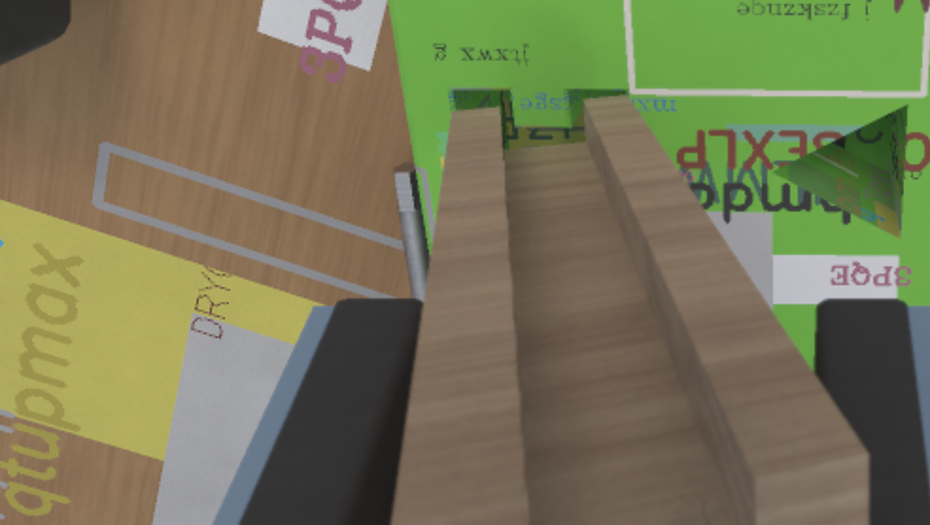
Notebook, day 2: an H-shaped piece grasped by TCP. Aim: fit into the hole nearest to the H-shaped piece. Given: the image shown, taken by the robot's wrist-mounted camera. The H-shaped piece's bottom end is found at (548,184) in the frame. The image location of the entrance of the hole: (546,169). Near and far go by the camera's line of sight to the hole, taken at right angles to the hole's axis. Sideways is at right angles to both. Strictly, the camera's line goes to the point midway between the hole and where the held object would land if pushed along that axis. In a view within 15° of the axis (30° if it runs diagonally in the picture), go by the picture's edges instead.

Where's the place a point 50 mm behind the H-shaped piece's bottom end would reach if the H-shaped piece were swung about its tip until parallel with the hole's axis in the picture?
(435,398)
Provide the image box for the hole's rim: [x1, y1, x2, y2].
[453, 91, 634, 243]
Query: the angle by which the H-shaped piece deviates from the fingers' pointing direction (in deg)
33 degrees
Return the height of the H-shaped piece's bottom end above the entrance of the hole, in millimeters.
14 mm
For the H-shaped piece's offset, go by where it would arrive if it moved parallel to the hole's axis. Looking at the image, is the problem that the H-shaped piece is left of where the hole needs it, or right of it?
It's right of it.
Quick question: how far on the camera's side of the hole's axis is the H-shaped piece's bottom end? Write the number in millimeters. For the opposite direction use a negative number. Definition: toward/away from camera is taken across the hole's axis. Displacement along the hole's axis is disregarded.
+6
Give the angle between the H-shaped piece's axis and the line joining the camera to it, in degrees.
18 degrees
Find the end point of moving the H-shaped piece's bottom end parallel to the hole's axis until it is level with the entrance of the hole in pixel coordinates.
(568,146)
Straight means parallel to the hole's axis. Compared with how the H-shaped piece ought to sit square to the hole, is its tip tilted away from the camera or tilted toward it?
Away from the camera
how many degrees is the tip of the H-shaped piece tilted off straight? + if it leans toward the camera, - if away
-19°
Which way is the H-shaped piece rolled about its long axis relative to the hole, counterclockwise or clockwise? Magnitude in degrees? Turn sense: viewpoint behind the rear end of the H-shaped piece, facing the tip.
0 degrees
